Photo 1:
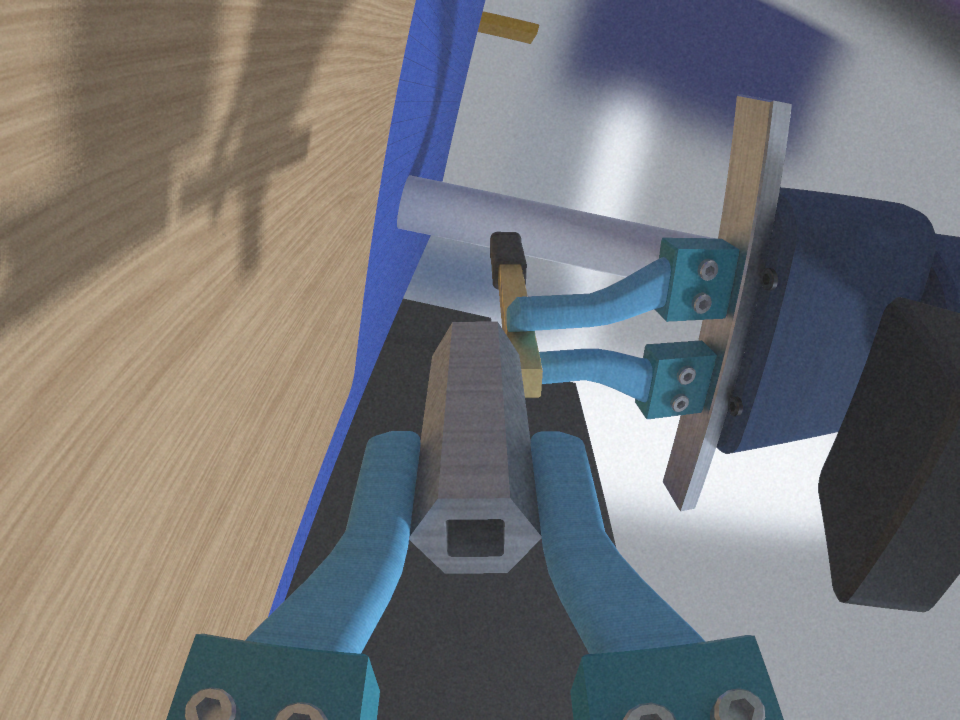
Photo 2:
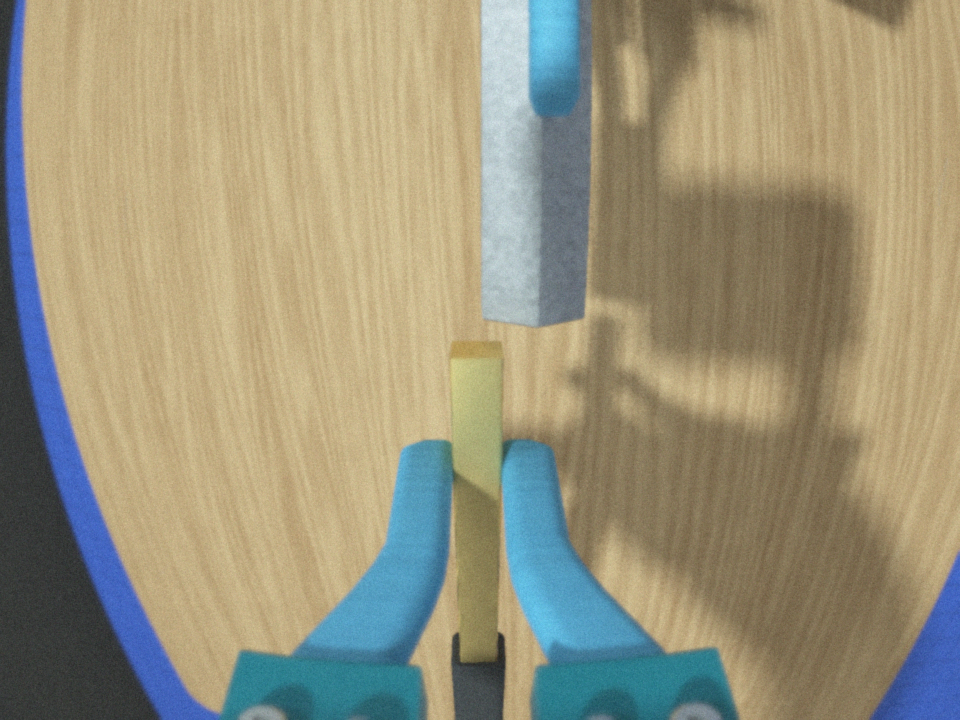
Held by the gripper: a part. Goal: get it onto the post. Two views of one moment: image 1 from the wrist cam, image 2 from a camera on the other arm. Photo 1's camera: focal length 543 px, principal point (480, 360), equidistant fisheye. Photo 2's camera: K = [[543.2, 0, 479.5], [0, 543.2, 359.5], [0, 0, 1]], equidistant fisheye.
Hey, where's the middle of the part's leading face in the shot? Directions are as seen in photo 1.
(475, 354)
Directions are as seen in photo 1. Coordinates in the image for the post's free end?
(525, 383)
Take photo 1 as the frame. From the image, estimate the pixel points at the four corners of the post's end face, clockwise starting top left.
(509, 369), (542, 369), (540, 397), (507, 397)
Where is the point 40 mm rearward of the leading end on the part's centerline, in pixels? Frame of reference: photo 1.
(475, 524)
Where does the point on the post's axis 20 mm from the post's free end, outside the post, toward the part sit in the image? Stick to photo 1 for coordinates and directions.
(534, 452)
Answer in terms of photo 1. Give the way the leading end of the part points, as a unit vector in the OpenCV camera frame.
[0.00, -0.51, 0.86]
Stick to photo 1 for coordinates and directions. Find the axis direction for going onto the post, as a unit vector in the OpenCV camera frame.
[0.00, -0.51, 0.86]
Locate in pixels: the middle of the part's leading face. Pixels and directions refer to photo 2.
(530, 311)
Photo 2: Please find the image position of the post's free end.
(476, 349)
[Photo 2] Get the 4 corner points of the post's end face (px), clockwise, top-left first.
(451, 341), (501, 340), (504, 358), (449, 358)
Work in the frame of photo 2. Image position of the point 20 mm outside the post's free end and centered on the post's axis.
(475, 182)
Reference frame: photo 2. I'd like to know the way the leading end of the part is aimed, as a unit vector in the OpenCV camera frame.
[0.00, 0.93, 0.36]
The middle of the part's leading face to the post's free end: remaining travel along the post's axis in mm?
2 mm
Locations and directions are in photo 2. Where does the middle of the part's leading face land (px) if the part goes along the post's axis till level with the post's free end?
(530, 326)
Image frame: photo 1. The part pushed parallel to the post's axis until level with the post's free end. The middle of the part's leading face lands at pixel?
(475, 349)
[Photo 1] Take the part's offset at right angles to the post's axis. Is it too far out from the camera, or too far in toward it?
Too far in toward the camera, 8 mm.
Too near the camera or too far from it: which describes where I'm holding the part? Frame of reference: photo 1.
Too near the camera.
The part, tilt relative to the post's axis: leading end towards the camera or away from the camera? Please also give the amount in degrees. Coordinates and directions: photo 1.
0.0°
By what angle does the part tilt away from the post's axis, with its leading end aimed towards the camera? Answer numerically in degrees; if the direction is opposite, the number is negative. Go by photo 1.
0.0
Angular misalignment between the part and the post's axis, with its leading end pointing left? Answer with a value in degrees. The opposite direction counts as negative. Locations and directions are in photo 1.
0.0
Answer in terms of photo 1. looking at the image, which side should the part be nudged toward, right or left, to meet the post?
right
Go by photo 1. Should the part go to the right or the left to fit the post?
It should go to the right.
